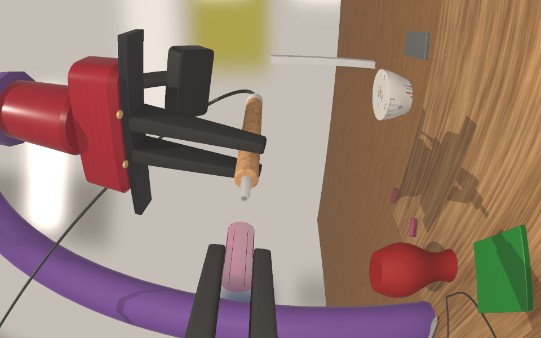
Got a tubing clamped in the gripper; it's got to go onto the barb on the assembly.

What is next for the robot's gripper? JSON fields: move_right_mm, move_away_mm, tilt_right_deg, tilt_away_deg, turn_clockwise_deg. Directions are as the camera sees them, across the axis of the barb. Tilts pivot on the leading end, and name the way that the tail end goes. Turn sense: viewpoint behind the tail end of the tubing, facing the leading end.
{"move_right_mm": 0.0, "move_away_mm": -0.2, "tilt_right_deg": 0, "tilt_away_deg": 0, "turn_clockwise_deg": 0}
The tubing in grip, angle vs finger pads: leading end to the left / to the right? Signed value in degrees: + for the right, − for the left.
0
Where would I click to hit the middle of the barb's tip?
[244, 198]
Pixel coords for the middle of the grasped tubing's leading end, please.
[241, 230]
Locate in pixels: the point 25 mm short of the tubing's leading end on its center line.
[236, 280]
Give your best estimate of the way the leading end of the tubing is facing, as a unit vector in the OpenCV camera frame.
[0.01, -0.57, 0.82]
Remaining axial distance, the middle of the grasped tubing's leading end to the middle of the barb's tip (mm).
20.0 mm
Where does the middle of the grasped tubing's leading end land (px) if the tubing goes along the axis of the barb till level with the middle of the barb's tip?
[244, 198]
